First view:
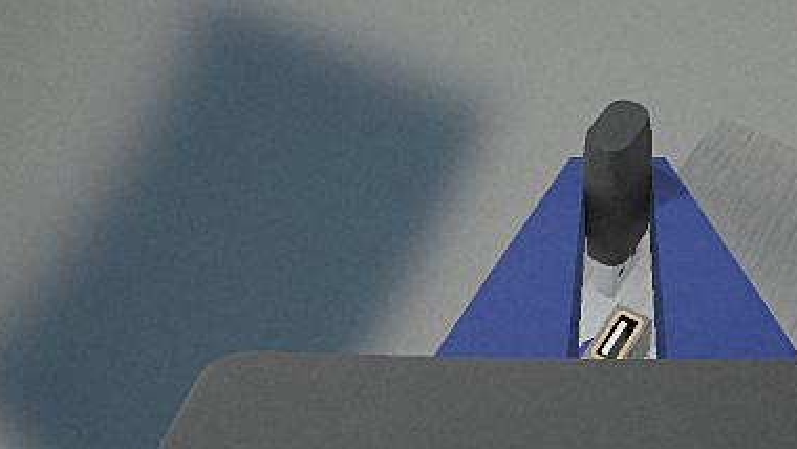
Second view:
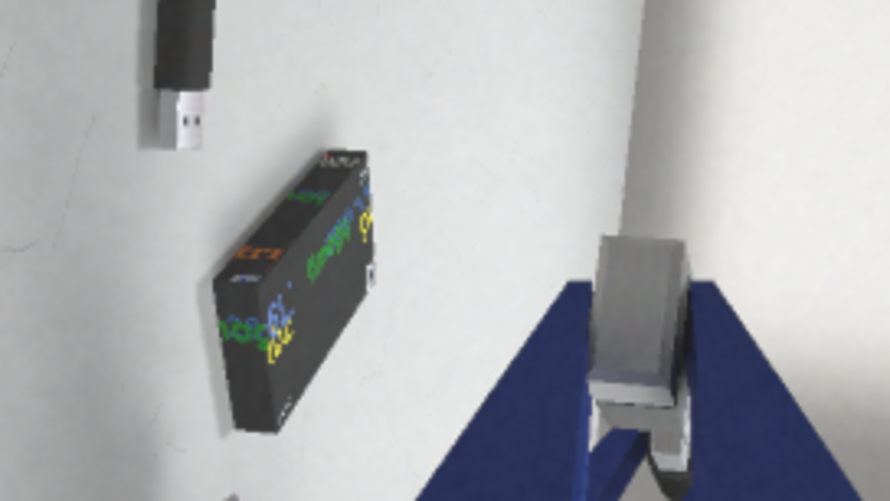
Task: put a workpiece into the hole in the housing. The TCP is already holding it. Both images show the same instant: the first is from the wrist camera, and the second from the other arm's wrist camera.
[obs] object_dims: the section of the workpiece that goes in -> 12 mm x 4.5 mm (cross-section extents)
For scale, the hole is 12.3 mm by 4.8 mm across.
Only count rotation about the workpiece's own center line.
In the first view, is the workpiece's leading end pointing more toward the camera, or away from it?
Away
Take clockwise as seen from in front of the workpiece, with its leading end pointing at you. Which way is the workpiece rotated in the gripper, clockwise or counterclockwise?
Counterclockwise
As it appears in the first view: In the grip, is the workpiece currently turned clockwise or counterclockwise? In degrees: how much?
Clockwise, 29 degrees
